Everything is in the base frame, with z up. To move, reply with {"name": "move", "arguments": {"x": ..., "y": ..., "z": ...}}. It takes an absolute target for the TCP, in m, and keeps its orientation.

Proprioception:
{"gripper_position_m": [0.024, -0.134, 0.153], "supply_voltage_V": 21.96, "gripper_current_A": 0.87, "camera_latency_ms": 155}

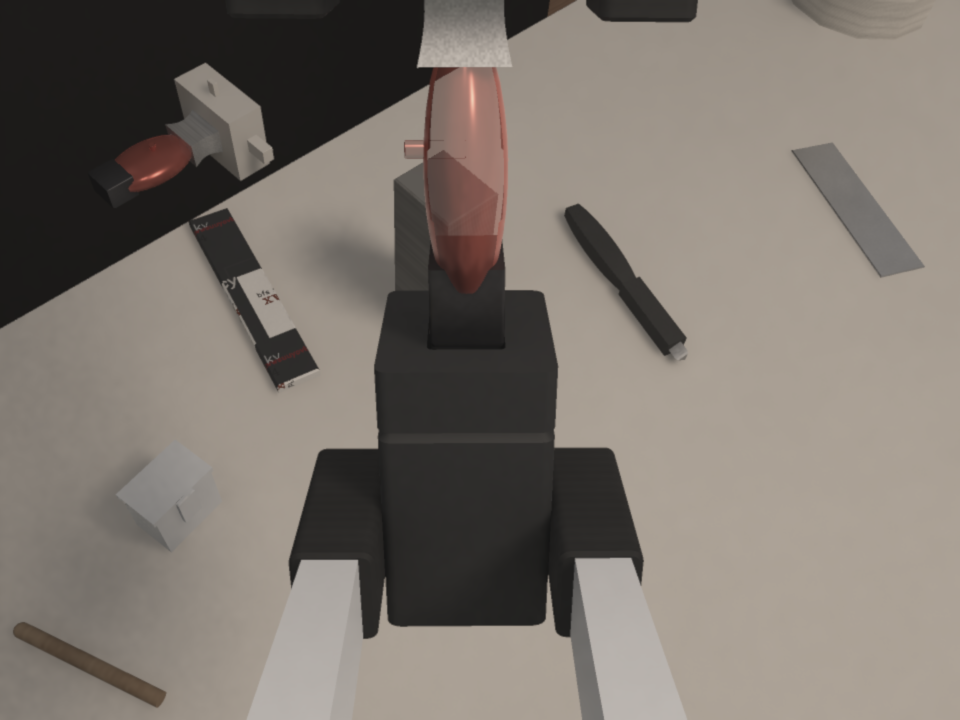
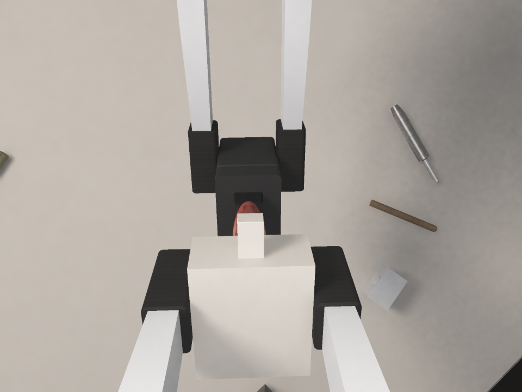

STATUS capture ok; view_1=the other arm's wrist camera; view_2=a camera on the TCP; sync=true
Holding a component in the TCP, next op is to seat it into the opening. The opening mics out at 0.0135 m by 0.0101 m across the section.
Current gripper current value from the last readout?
0.87 A
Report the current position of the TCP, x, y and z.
[0.024, -0.134, 0.153]
